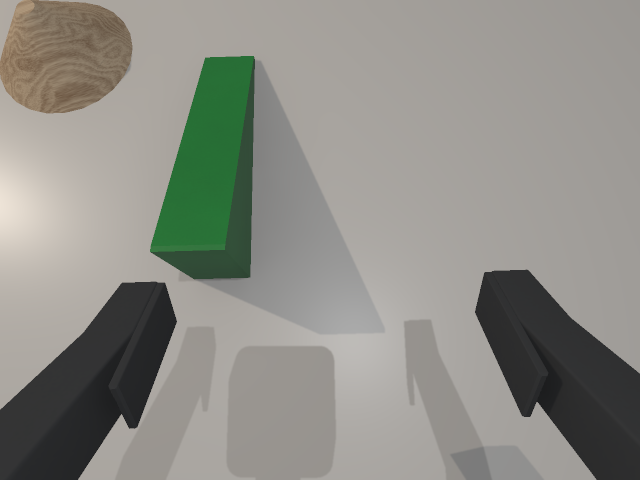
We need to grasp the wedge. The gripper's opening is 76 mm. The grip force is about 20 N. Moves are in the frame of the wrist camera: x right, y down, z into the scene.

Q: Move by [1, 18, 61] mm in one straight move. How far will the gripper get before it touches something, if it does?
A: All the way

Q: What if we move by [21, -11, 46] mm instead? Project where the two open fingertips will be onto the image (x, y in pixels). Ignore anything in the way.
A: [275, 252] and [488, 245]

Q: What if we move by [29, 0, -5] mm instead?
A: [286, 304] and [609, 294]

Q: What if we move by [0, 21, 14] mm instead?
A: [189, 369] and [460, 360]

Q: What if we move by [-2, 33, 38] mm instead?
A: [206, 382] and [430, 375]
